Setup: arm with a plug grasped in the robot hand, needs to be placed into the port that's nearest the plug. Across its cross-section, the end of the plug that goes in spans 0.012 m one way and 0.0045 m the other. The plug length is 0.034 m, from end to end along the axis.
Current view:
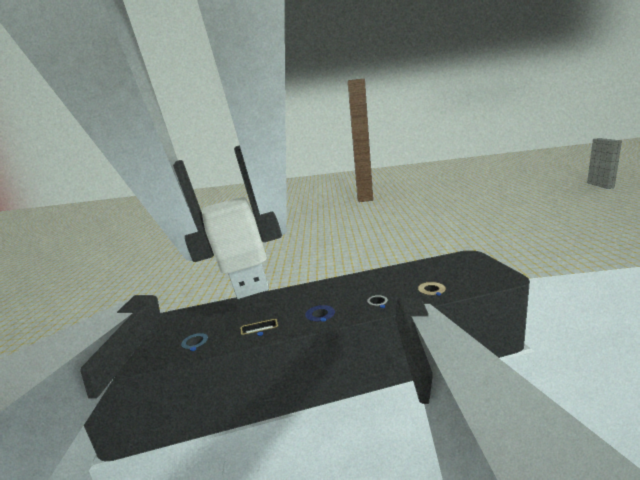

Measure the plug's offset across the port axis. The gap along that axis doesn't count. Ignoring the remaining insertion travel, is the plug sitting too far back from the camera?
Yes.
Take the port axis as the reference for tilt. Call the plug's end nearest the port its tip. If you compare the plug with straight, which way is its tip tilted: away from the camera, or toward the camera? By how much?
Away from the camera, 3 degrees
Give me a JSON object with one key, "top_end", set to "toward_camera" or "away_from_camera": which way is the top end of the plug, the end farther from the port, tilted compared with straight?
{"top_end": "toward_camera"}
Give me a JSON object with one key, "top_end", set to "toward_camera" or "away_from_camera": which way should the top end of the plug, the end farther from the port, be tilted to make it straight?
{"top_end": "away_from_camera"}
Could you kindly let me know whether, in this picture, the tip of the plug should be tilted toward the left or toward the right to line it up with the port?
The tip should be tilted toward the left.
